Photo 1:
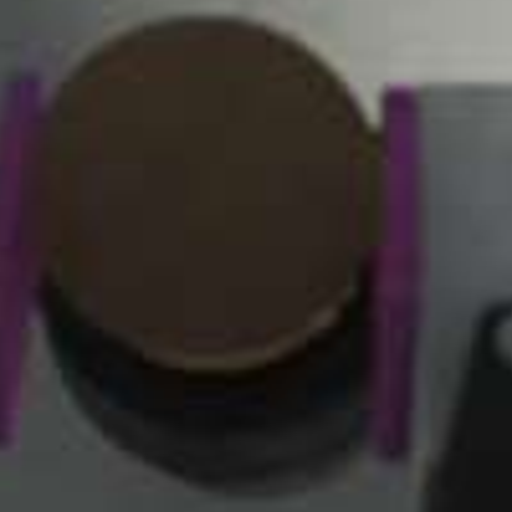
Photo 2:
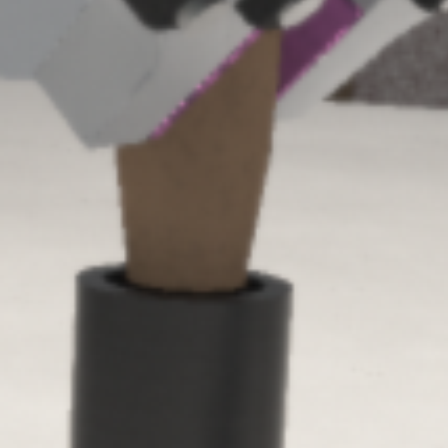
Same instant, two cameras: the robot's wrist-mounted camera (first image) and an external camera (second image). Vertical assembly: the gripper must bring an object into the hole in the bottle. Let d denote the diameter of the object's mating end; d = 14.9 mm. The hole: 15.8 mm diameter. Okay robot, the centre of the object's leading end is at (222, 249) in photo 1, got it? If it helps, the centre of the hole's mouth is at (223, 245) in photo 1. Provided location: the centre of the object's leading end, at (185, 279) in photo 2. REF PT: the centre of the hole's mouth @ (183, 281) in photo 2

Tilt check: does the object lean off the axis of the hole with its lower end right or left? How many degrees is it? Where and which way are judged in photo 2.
0°

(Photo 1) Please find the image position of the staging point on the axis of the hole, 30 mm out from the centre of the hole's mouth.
(198, 165)

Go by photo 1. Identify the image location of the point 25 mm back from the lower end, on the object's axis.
(203, 185)

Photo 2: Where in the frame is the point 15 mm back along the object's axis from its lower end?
(193, 128)

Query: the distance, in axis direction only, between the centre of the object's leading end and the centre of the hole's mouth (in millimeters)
0.2 mm

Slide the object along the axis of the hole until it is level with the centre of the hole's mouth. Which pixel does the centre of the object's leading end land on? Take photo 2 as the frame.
(185, 281)

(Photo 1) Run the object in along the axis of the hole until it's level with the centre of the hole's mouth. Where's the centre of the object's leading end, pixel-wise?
(223, 249)
